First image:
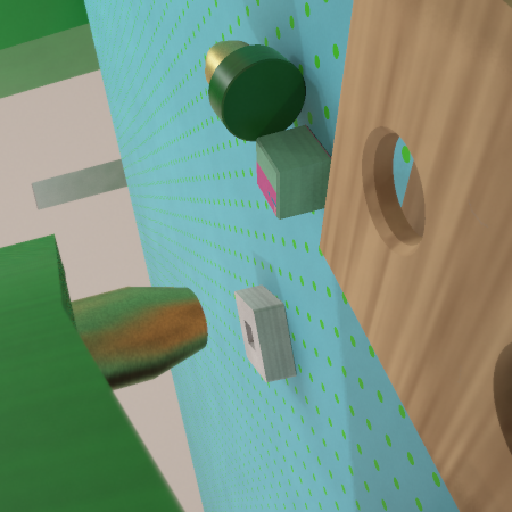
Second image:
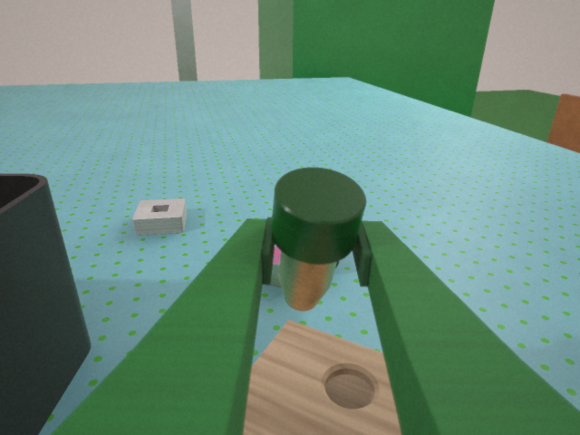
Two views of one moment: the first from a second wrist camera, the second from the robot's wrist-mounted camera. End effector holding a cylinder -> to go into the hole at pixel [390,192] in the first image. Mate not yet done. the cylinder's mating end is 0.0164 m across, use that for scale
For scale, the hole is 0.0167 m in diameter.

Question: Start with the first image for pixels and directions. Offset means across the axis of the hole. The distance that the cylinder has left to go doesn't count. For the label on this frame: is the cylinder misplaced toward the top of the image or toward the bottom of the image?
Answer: Bottom
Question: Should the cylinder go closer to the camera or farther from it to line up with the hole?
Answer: Closer
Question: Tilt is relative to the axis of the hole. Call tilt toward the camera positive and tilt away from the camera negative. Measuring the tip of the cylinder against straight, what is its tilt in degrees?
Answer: -15°
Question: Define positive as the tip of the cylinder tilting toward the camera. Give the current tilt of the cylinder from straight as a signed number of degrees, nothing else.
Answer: -15
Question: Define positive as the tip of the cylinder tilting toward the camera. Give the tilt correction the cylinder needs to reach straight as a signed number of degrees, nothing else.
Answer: 15
